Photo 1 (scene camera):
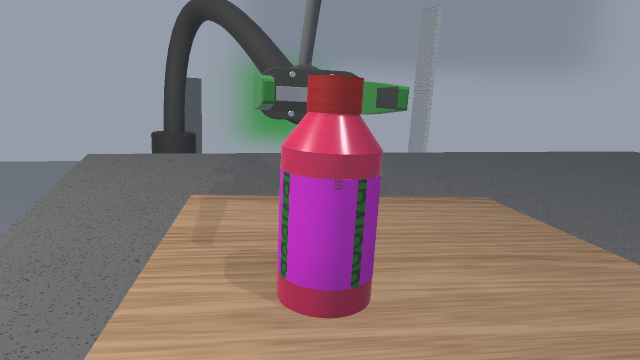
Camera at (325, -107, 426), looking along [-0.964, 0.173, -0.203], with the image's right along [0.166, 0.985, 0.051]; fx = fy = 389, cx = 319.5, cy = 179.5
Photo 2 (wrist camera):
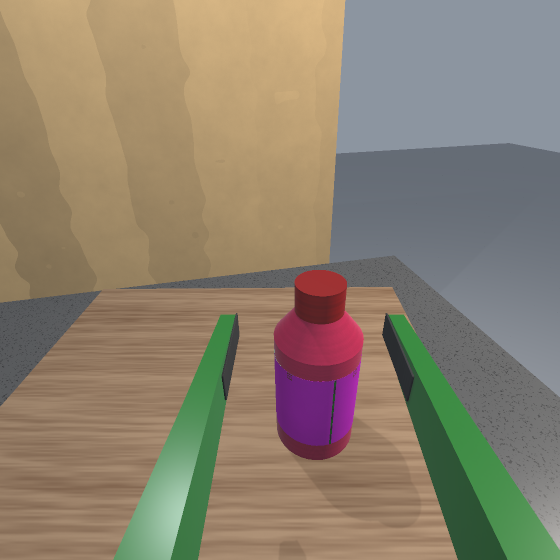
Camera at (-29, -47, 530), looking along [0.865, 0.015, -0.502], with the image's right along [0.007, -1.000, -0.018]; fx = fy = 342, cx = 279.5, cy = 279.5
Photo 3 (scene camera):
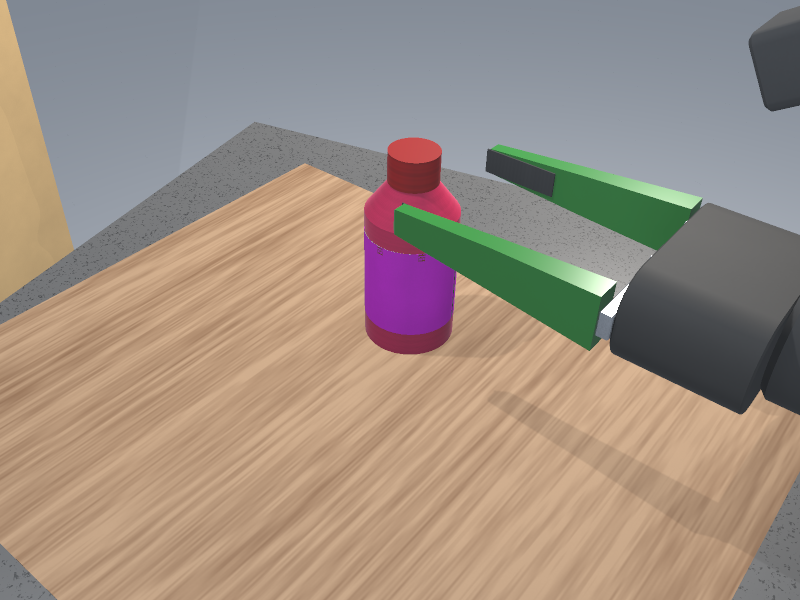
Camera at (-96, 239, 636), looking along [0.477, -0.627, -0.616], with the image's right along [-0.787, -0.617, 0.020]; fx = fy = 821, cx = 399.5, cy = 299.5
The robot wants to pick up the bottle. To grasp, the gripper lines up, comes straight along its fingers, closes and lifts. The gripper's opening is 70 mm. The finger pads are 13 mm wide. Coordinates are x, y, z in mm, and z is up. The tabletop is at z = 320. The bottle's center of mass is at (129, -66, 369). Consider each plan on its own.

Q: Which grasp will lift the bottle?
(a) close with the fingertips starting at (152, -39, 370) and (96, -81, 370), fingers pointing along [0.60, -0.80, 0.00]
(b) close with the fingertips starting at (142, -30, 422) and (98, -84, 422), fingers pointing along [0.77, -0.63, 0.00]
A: (a)

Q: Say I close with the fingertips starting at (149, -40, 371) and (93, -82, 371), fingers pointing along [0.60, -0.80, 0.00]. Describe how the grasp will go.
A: It's held firmly, and lifts cleanly.

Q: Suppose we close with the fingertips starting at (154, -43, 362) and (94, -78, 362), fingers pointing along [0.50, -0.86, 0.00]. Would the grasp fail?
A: No
